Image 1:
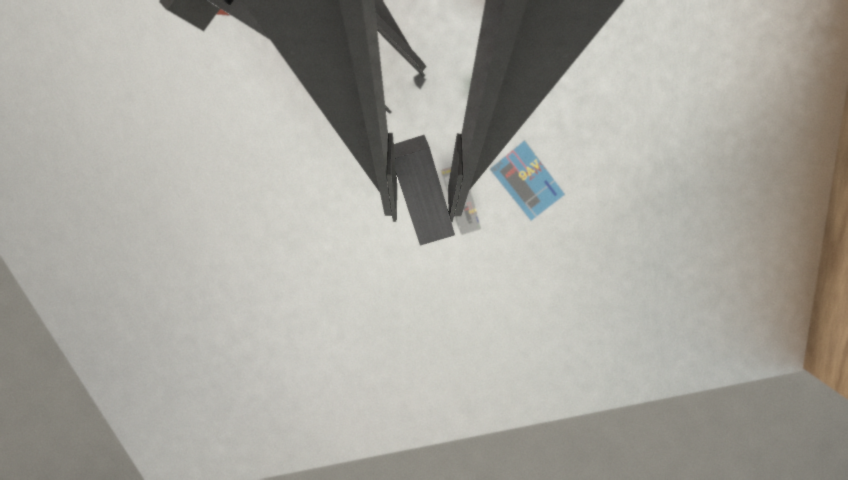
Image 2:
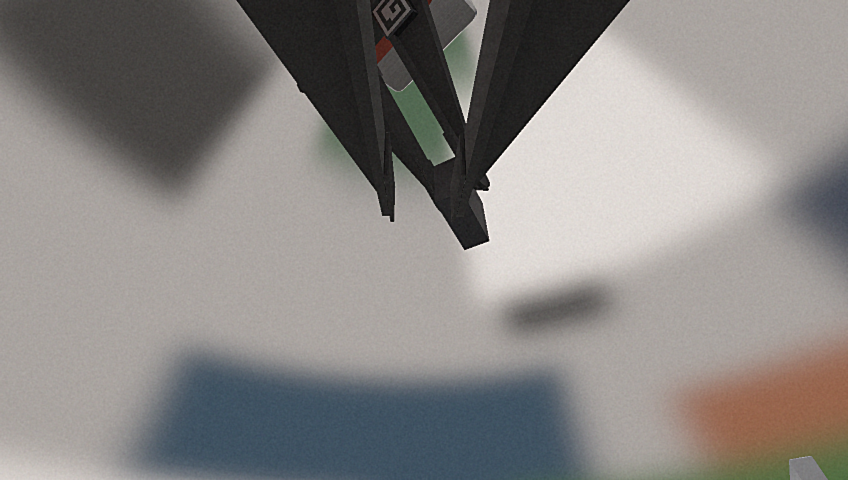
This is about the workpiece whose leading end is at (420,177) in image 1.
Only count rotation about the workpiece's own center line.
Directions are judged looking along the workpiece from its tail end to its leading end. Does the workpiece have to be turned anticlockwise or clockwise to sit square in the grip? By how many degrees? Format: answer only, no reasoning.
clockwise, 17°
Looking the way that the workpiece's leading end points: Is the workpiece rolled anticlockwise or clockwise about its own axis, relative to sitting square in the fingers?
anticlockwise
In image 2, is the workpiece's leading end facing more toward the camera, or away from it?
toward
